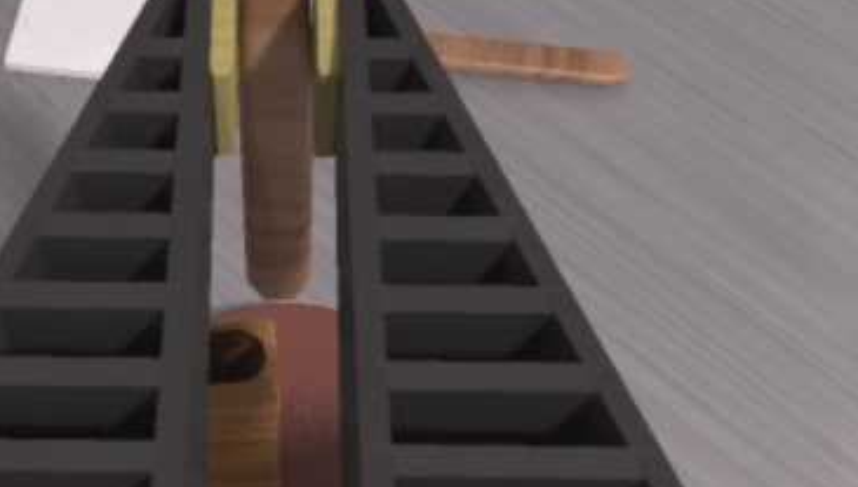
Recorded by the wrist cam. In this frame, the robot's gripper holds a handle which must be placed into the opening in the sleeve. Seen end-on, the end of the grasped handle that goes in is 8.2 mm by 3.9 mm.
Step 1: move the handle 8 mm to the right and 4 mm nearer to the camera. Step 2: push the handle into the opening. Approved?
No. That move goes the wrong way. Swing the handle's rear end 5° nearer to the camera, pivoting on its lower end. Roll it 4° anticlockwise, as seen from its rear end. Shift the handle 8 mm to the left and 4 mm nearer to the camera. Then push it straight in.
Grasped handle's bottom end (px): (278, 292)
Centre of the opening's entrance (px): (221, 356)
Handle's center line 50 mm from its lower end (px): (275, 32)
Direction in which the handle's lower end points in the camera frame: [0.03, 0.68, 0.74]
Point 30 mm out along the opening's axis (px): (214, 250)
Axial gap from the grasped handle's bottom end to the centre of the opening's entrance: 11 mm
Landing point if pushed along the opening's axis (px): (278, 329)
